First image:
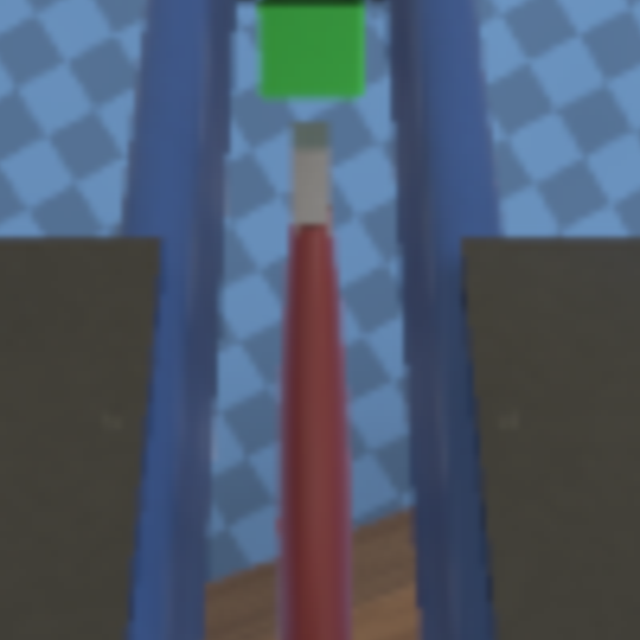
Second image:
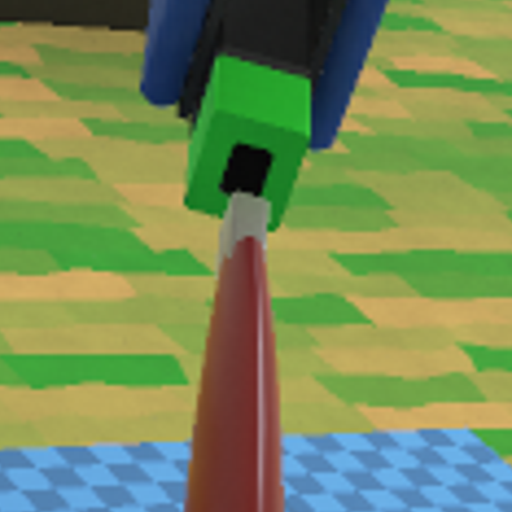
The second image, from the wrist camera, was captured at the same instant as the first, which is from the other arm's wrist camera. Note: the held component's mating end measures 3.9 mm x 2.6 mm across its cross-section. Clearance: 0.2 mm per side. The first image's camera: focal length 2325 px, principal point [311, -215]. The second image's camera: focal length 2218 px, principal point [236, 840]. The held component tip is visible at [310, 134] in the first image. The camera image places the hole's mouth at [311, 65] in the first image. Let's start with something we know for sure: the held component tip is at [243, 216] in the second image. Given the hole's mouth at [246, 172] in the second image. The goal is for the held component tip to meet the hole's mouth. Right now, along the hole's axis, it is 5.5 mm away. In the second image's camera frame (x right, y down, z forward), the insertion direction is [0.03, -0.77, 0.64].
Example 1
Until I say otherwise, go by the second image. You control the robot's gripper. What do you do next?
It's lined up and straight, so push it straight in.
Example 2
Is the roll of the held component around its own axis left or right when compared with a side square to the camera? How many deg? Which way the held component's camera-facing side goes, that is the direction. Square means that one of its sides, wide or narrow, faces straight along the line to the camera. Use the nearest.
Right, 15°
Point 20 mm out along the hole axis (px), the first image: [311, 305]
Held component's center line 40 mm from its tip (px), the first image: [315, 580]
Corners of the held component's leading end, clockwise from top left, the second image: [233, 188], [270, 198], [253, 244], [217, 234]
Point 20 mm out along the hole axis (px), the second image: [237, 349]
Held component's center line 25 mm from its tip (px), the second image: [234, 455]
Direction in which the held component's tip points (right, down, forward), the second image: [0.02, -0.77, 0.64]
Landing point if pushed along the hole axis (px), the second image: [245, 171]
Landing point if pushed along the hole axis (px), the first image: [310, 66]
